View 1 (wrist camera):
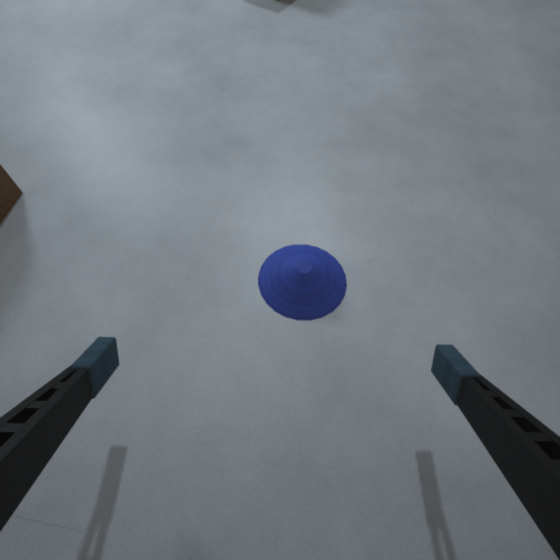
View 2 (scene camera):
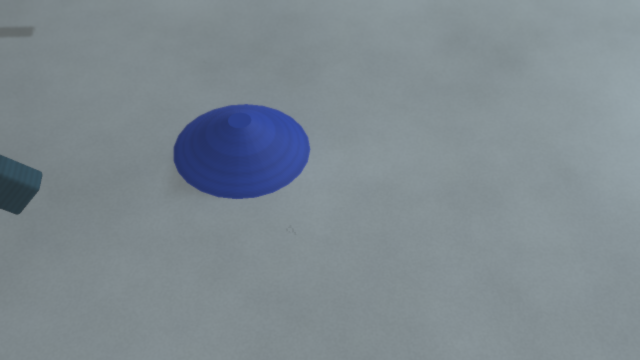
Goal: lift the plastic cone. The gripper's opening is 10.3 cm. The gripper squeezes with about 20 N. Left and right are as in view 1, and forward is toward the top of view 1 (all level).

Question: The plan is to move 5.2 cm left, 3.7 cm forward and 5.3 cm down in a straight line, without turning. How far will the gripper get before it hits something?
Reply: About 4.3 cm
